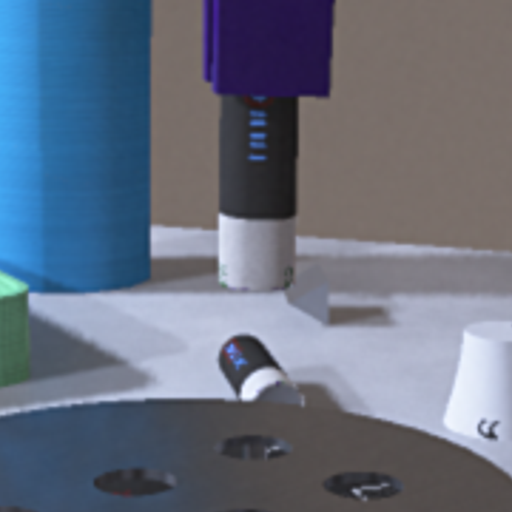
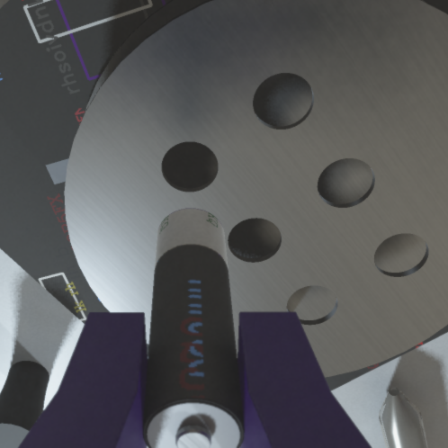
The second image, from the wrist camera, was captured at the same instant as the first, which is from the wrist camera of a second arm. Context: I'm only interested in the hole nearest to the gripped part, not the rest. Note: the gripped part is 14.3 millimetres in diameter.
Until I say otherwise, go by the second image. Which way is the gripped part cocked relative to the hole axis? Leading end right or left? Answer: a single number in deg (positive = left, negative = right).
0
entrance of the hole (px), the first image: [253, 447]
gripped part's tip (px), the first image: [257, 284]
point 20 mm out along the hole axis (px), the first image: [255, 347]
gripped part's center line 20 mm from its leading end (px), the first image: [258, 177]
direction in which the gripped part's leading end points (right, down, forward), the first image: [-0.04, 0.96, 0.27]
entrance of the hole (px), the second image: [189, 167]
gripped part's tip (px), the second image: [190, 236]
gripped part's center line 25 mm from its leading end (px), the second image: [191, 315]
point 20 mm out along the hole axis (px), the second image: [190, 207]
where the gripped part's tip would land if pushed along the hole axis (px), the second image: [189, 166]
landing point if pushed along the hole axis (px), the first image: [254, 447]
